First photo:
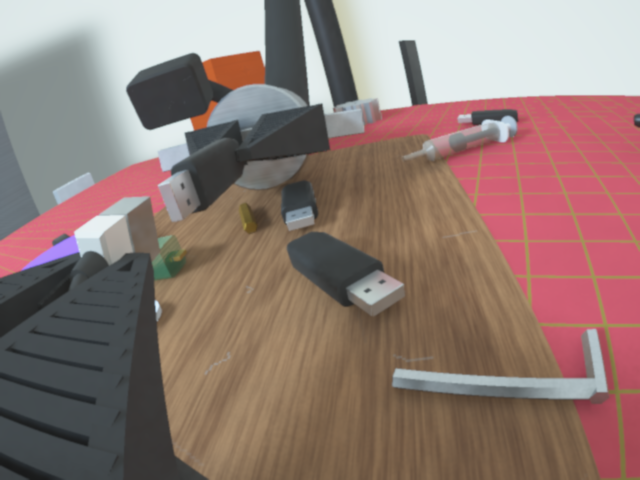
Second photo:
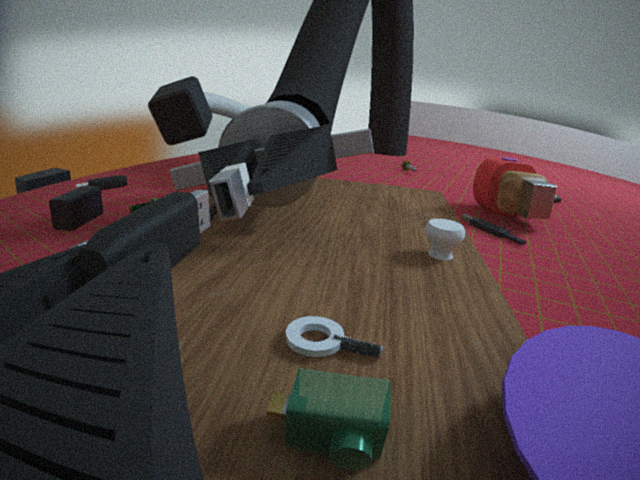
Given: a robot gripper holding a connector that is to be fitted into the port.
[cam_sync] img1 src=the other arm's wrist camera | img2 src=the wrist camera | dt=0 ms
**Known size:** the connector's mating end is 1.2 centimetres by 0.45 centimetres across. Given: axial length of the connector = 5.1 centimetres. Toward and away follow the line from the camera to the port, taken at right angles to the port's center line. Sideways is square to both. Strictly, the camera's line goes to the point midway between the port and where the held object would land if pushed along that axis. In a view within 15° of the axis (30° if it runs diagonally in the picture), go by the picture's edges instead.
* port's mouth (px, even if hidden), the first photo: (142, 224)
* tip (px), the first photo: (170, 202)
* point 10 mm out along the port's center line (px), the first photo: (157, 211)
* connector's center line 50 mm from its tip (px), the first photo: (231, 156)
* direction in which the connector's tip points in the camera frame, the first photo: [-0.14, 0.46, -0.87]
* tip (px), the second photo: (203, 208)
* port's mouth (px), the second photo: (224, 199)
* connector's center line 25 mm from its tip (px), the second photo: (161, 235)
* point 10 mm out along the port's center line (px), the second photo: (216, 209)
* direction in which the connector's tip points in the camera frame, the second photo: [0.17, -0.36, 0.92]
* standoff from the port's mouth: 12.2 mm
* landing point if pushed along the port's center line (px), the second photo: (214, 196)
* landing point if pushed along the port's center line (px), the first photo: (152, 217)
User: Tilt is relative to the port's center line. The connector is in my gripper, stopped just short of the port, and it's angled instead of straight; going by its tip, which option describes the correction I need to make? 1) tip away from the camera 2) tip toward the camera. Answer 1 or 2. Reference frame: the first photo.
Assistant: 2
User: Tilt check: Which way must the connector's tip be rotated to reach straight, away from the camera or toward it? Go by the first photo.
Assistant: The tip must be rotated 8.3° toward the camera.
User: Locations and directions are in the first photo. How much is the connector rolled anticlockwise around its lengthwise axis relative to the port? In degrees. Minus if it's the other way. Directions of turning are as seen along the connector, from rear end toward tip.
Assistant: -12.9
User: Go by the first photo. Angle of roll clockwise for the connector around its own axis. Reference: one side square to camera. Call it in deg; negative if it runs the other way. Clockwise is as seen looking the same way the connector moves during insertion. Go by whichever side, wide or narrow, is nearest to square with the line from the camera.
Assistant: -19.6
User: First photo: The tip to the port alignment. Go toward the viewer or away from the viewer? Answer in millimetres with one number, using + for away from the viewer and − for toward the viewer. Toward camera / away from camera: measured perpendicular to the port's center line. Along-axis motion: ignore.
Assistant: 3.9
